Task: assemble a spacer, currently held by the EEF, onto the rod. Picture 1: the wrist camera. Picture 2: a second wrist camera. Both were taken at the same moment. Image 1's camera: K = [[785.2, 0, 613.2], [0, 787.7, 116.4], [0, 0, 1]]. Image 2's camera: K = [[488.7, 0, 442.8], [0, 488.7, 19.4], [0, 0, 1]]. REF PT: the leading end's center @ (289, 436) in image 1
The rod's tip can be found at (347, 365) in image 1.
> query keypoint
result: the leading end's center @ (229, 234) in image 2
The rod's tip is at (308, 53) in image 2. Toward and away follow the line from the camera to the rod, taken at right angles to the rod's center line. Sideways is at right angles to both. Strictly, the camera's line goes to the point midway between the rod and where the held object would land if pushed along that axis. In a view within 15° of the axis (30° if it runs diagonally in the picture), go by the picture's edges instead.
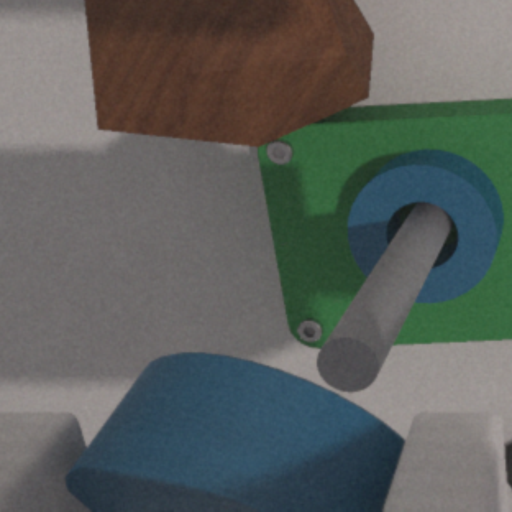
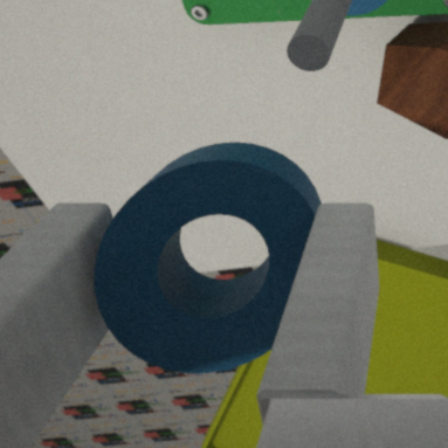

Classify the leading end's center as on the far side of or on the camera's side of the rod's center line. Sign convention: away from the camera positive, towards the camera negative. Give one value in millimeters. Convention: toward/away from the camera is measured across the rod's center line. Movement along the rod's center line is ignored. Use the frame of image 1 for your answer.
-15
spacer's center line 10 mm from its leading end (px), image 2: (215, 264)
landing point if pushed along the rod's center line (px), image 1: (384, 280)
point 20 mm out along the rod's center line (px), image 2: (280, 113)
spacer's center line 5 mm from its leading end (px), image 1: (262, 486)
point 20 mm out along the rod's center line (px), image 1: (294, 457)
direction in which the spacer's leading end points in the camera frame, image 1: [0.22, -0.66, 0.71]
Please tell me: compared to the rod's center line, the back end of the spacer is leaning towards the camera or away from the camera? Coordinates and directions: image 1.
away
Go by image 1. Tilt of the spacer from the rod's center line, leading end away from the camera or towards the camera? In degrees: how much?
30° towards
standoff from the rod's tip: 34 mm
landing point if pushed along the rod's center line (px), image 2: (287, 105)
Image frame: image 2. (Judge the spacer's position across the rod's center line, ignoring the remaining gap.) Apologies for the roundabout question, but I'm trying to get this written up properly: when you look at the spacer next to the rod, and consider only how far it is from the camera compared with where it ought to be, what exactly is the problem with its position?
It's too far from the camera
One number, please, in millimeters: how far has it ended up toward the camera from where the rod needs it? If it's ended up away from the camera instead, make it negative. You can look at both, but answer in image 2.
-15 mm
